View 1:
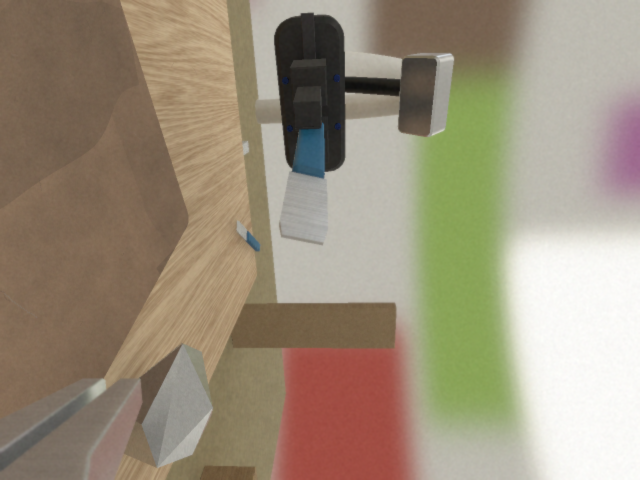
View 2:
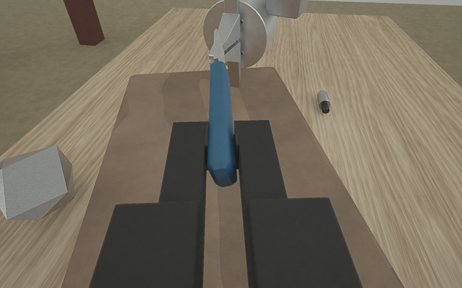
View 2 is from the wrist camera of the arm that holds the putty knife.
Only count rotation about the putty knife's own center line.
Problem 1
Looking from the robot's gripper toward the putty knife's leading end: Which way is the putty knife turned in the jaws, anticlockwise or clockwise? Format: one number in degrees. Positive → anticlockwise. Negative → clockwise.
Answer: 16
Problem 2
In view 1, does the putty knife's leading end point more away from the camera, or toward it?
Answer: Toward
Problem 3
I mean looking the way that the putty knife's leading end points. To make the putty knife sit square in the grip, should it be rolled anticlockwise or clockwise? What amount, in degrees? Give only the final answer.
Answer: Clockwise, 16°
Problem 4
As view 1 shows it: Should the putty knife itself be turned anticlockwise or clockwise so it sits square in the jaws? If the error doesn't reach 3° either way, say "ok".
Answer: Anticlockwise
